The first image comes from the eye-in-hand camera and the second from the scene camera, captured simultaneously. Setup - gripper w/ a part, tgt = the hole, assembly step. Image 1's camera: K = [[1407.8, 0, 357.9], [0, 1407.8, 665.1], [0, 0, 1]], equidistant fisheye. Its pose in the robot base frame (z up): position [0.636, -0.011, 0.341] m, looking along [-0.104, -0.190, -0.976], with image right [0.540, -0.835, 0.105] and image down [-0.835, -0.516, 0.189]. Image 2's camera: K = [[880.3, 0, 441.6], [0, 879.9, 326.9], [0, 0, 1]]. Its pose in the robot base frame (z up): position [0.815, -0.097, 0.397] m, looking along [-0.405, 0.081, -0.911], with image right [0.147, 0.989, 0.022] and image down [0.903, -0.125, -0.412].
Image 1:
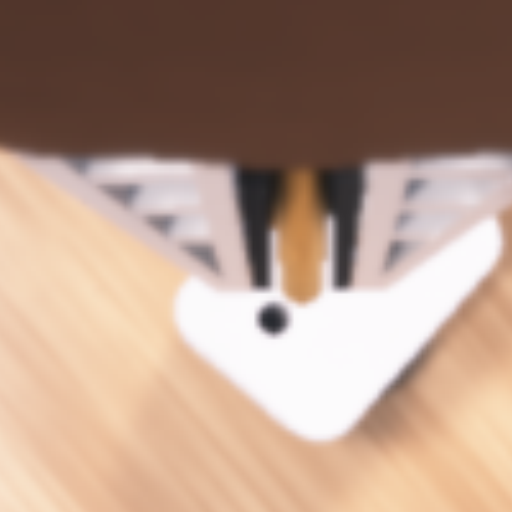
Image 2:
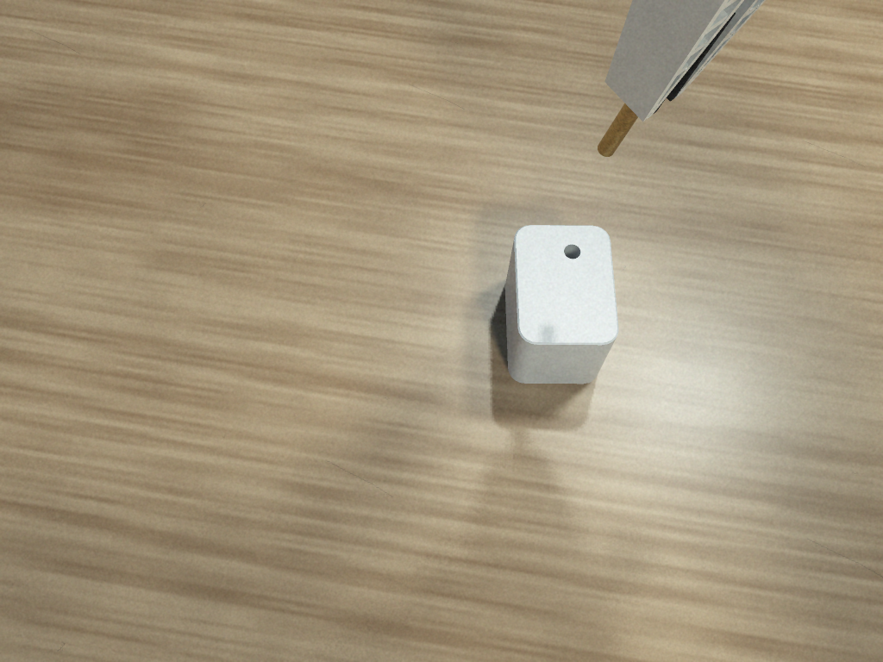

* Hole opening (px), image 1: (273, 318)
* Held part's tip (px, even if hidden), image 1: (302, 286)
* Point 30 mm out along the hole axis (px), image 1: (282, 307)
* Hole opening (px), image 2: (572, 251)
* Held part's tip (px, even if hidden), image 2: (605, 150)
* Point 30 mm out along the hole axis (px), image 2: (585, 211)
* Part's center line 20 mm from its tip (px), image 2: (627, 116)
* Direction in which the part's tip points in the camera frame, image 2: [-0.17, 0.34, 0.92]
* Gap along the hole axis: 68.7 mm
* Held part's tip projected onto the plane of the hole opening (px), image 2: (572, 253)
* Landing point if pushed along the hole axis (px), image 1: (276, 316)
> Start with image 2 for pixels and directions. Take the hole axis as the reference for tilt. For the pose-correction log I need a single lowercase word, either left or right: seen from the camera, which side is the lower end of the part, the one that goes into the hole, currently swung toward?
left
